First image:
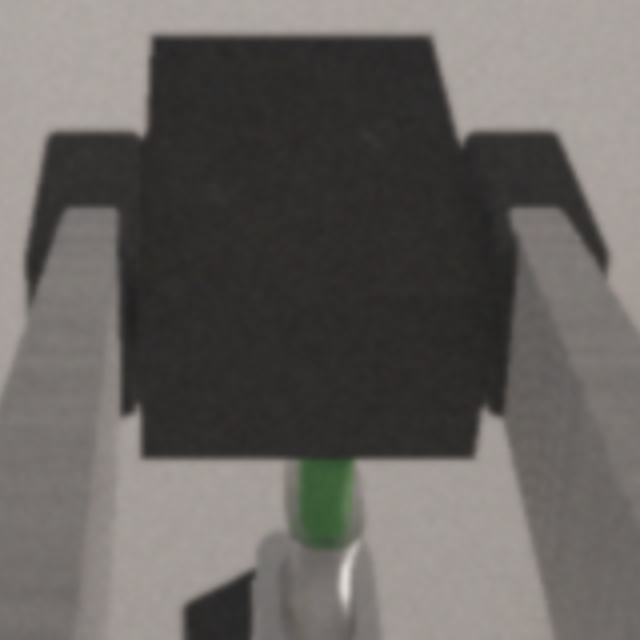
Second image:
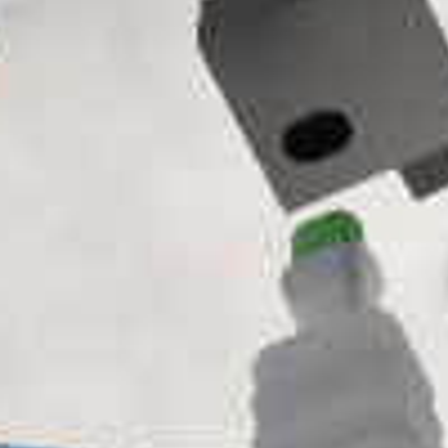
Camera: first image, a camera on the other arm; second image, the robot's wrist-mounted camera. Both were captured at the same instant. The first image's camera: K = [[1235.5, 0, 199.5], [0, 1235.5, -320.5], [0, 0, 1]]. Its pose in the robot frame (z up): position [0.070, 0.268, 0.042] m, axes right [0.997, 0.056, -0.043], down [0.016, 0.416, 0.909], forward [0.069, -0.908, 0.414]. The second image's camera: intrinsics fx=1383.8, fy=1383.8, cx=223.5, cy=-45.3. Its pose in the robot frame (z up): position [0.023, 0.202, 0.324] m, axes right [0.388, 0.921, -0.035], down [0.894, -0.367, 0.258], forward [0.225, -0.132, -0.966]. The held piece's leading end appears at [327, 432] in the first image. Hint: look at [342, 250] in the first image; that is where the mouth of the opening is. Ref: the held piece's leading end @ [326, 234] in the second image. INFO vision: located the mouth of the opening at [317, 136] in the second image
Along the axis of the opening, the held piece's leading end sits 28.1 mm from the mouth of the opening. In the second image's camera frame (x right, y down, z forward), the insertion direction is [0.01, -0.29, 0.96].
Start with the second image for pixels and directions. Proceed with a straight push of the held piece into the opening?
Yes. It's lined up and straight, so guide it straight in.
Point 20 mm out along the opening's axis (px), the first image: [333, 384]
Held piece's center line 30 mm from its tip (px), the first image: [317, 596]
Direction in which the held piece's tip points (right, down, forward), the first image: [0.00, -0.91, -0.41]
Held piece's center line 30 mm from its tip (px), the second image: [343, 383]
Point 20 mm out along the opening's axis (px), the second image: [325, 204]
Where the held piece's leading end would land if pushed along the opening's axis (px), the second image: [315, 136]
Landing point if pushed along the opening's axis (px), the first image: [339, 248]
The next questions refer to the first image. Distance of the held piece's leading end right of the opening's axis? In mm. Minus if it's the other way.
-0.2
